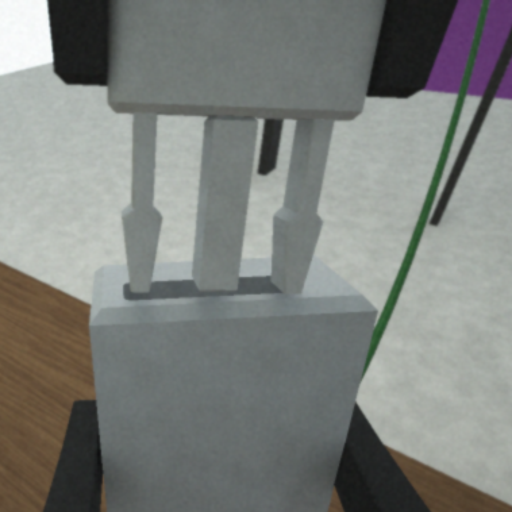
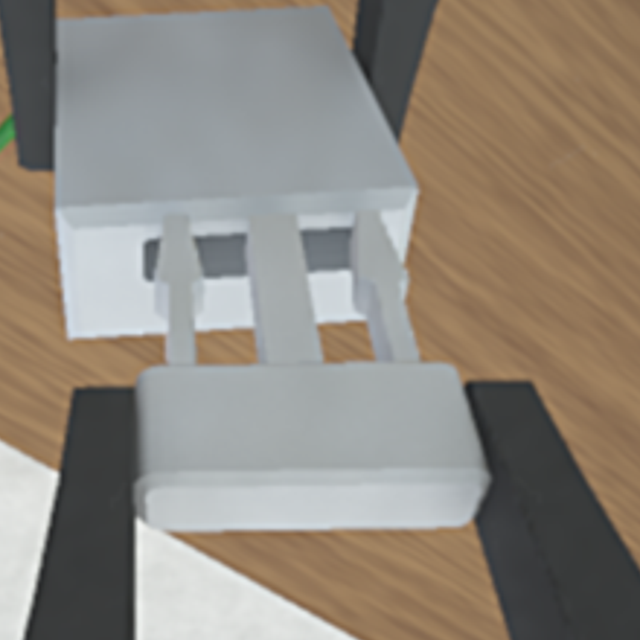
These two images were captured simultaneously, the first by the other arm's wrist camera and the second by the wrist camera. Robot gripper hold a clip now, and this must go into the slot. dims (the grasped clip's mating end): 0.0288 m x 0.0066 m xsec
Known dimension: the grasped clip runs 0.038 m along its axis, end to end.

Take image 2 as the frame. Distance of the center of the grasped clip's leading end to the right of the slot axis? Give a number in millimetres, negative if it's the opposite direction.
2
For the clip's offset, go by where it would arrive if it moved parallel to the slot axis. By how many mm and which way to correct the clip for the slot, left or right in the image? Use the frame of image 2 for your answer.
2 mm left
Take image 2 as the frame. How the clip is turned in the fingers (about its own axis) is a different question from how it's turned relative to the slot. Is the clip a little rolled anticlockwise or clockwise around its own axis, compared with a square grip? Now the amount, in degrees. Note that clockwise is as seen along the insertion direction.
0°
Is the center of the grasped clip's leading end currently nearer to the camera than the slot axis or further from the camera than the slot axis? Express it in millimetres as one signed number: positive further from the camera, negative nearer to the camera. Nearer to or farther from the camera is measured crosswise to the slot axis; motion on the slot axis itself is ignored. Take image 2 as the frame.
-6
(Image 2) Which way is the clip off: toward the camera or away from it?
Toward the camera, 6 mm.
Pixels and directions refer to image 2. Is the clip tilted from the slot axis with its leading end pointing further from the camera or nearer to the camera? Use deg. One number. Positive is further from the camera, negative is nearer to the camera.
-3
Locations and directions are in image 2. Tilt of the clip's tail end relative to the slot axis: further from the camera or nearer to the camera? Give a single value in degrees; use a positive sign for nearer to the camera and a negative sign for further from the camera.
-3
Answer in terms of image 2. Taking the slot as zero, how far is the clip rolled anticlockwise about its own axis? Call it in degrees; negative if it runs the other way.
0
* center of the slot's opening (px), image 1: (210, 287)
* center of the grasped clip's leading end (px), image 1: (213, 285)
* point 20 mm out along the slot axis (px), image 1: (216, 163)
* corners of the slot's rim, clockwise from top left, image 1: (122, 282), (288, 274), (304, 291), (123, 300)
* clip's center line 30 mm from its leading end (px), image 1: (236, 63)
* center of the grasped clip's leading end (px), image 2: (270, 231)
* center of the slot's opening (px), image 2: (257, 254)
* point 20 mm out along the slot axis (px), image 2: (285, 368)
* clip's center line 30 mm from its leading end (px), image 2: (300, 436)
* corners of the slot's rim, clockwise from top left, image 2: (141, 238), (374, 224), (367, 269), (142, 283)
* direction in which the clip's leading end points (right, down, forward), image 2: [0.00, -0.68, 0.73]
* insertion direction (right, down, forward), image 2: [-0.07, -0.62, 0.78]
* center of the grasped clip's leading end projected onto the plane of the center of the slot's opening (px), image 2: (266, 217)
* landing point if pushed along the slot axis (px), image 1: (212, 302)
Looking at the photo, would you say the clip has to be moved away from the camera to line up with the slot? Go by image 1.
Yes
